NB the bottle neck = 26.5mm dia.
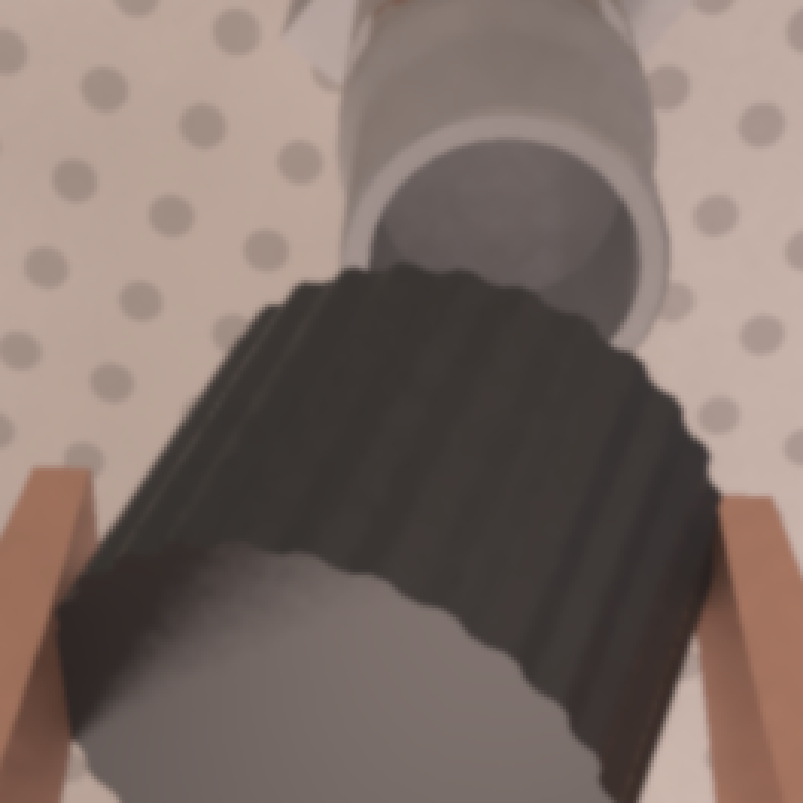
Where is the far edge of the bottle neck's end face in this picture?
(509, 409)
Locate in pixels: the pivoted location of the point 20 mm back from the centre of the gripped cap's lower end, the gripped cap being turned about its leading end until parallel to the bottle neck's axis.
(466, 670)
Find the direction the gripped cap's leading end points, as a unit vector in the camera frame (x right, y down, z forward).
[0.35, -0.64, 0.69]
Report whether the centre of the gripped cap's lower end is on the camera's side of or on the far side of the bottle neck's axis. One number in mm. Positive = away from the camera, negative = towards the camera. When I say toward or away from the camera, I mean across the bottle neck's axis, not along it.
-1.9
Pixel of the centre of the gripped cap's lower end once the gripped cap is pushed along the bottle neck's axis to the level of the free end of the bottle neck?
(458, 248)
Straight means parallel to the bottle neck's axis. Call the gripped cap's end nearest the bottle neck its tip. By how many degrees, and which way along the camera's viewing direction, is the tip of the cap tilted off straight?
13° toward the camera
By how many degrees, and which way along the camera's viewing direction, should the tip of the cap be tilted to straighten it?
13° away from the camera
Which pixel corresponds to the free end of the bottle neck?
(504, 268)
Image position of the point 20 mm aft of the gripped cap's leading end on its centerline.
(343, 722)
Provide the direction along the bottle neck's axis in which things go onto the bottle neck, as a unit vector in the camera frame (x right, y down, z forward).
[0.02, -0.47, 0.88]
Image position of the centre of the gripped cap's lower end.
(462, 480)
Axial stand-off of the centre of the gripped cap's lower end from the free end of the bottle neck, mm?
37.1 mm
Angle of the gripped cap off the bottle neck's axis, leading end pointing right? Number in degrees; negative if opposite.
20
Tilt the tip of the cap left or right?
Left
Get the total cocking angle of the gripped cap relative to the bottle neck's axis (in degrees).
24°
